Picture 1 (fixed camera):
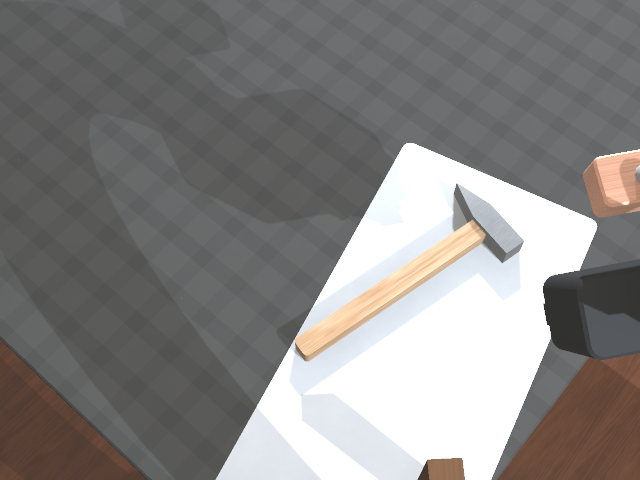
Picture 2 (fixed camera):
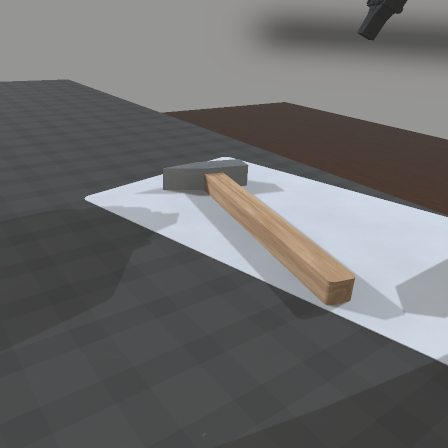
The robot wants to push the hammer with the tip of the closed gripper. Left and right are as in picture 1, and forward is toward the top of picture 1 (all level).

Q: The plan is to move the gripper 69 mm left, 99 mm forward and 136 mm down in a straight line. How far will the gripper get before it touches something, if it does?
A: About 173 mm
